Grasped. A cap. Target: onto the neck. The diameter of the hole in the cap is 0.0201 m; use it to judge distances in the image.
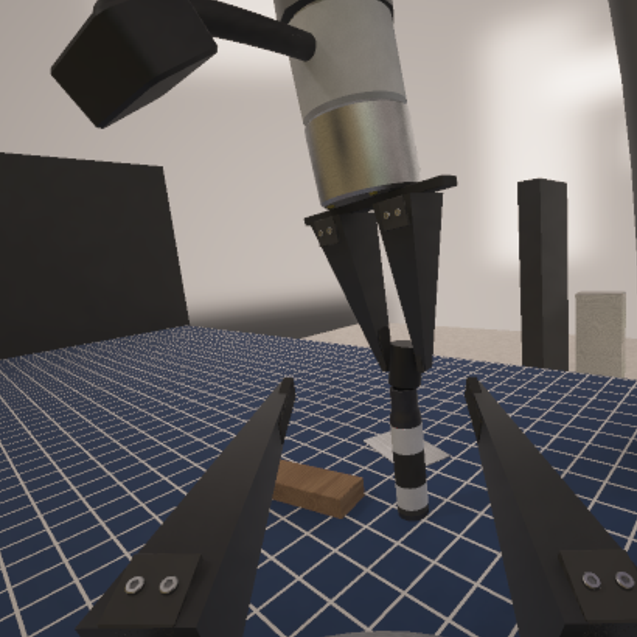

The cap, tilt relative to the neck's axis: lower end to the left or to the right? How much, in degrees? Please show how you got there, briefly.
Lower end at [404, 383]
20 mm back along its center line: [406, 355]
If it were straight, that would be at [402, 355]
The difference has a component of 4.1 px to the right
At about 1.46 px/mm, that's 4.1 / 1.46 = 2.8 mm
Its top leans asin(2.8 / 20) = 8° that way, so its lower end points to the left
Final answer: Left, 8°
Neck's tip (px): [403, 386]
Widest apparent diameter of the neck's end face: 27 px
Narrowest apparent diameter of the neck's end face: 9 px
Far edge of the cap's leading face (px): [404, 378]
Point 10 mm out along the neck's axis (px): [402, 372]
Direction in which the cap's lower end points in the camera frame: [-0.06, 0.98, 0.18]
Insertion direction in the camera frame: [0.09, 0.98, 0.18]
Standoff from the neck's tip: 1.7 mm
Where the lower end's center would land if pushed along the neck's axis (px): [404, 385]
